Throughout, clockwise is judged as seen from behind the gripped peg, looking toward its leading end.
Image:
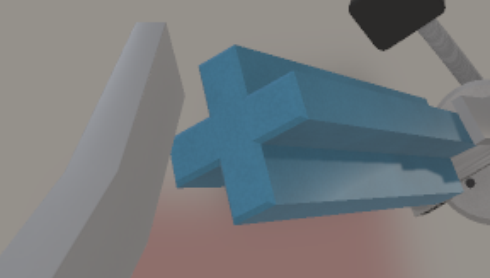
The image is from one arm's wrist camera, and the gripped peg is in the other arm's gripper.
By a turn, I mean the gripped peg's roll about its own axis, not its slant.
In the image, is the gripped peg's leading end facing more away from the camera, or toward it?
toward
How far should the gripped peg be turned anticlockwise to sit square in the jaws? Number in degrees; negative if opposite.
-5
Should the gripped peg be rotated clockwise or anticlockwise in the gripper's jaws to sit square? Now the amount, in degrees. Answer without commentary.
clockwise, 5°
